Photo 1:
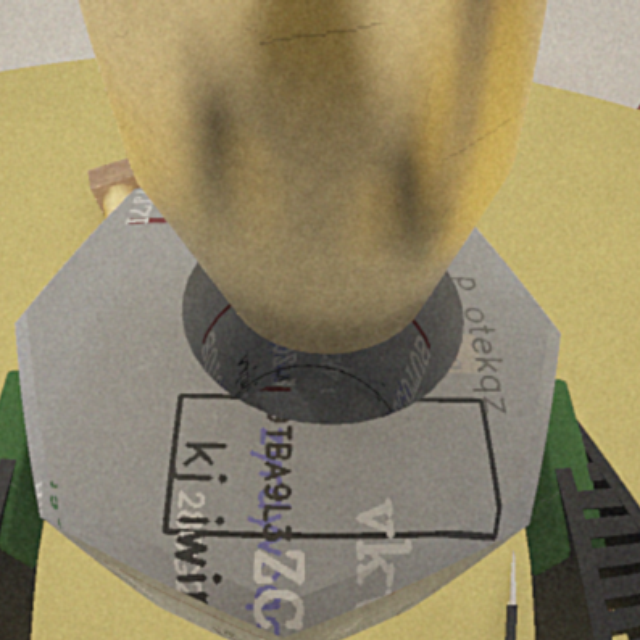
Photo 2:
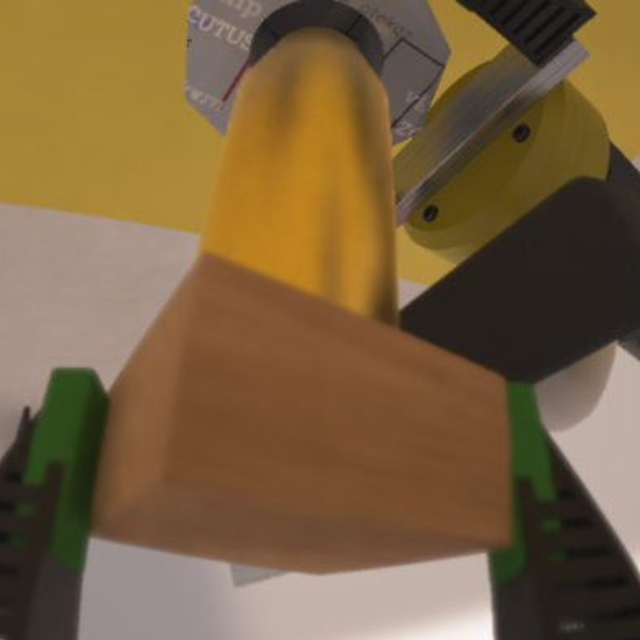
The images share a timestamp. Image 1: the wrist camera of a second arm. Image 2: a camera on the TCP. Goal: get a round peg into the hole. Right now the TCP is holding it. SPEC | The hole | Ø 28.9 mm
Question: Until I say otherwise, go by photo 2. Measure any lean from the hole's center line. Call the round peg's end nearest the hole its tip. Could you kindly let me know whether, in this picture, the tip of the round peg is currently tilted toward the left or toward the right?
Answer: The tip is tilted toward the right.

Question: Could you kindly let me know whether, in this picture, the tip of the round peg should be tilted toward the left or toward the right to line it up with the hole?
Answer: The tip should be tilted toward the left.

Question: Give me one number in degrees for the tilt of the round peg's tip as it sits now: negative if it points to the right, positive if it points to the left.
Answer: -2.7°

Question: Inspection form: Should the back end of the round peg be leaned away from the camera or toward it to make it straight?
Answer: The back end should be leaned 4.6° toward the camera.
